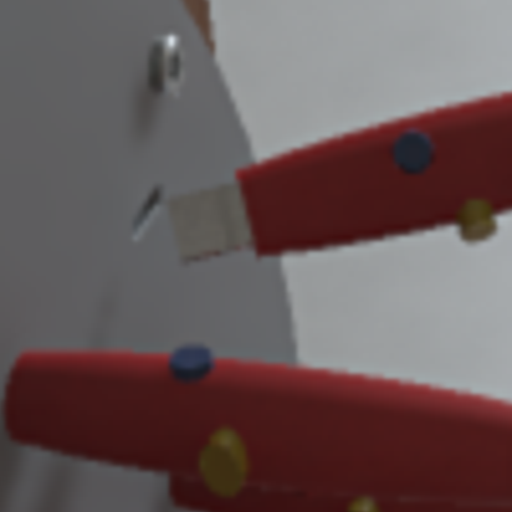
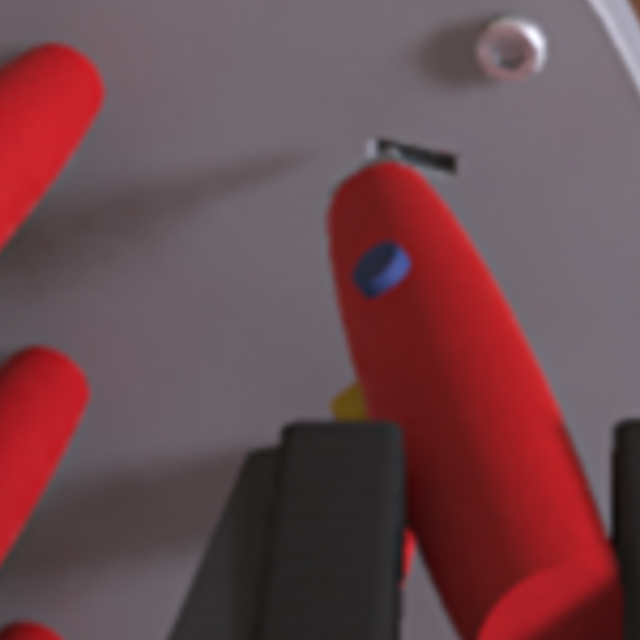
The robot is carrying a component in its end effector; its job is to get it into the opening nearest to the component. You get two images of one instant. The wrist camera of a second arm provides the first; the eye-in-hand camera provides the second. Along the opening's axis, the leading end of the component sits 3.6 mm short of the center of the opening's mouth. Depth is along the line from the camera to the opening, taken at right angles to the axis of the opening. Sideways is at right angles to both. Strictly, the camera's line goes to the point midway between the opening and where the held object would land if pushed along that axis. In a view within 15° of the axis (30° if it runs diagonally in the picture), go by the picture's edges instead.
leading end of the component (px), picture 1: (173, 231)
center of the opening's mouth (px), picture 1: (147, 212)
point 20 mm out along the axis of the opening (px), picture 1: (360, 234)
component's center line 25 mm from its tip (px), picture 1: (447, 166)
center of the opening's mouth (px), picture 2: (412, 158)
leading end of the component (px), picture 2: (363, 171)
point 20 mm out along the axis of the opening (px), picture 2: (336, 308)
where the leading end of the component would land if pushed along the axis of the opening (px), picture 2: (376, 147)
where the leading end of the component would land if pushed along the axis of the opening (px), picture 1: (135, 227)

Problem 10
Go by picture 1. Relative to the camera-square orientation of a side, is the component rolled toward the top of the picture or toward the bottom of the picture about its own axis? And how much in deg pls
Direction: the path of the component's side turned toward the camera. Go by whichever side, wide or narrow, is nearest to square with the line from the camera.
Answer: Hard to tell from this view: probably between 35.0° up and 1.0° down. I'd look again from closer, or from another side.

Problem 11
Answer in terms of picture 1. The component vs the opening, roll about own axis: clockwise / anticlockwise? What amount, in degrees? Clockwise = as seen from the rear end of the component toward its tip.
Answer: anticlockwise, 39.7°

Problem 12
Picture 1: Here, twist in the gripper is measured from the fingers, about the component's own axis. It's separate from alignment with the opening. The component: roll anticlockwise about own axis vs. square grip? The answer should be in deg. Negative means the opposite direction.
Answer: 33.4

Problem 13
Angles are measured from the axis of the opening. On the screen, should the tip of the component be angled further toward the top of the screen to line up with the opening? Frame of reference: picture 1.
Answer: Yes

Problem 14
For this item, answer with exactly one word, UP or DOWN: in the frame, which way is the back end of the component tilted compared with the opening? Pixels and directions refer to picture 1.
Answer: UP

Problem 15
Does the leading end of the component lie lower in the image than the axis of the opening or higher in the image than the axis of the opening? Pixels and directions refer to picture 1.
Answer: lower

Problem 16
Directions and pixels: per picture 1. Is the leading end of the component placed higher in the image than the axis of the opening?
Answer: no

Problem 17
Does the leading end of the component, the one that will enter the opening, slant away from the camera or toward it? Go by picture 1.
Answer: toward

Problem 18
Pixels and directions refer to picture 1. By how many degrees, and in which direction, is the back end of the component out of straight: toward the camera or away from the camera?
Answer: 19.6°, away from the camera

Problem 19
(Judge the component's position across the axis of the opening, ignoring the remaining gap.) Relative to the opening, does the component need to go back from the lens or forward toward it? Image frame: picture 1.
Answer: Back from the lens, 3 mm.

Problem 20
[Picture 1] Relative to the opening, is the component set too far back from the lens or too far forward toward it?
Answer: Too far forward toward the lens, 3 mm.

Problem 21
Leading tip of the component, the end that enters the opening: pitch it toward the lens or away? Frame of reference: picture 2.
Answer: Toward the lens
